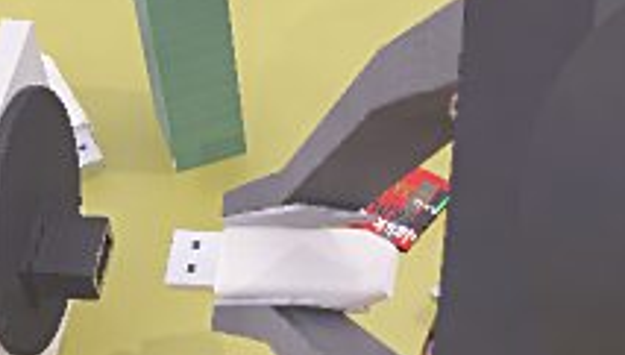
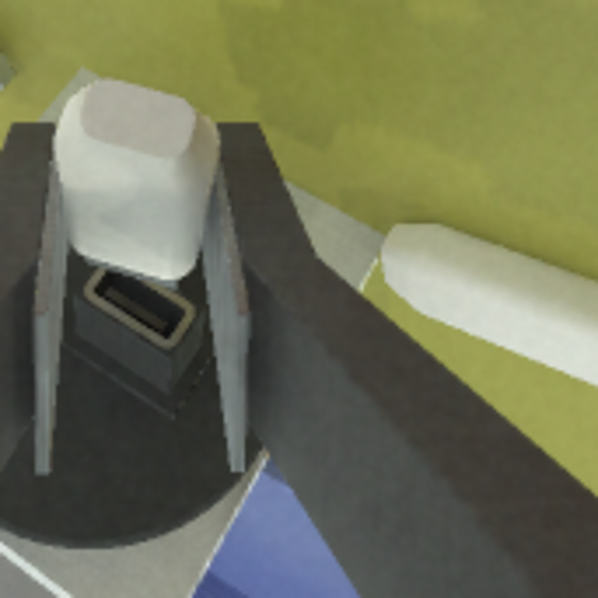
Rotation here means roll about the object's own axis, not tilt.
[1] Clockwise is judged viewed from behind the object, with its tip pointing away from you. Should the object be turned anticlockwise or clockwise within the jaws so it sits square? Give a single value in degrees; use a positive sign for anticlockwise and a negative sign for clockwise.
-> +16.7
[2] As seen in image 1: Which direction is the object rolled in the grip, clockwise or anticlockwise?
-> Clockwise
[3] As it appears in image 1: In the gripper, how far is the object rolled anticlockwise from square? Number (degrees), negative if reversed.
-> -16.7
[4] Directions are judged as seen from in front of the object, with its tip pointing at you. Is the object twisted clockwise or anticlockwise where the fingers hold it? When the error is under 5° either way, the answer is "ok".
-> Anticlockwise
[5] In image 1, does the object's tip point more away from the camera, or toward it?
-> Away
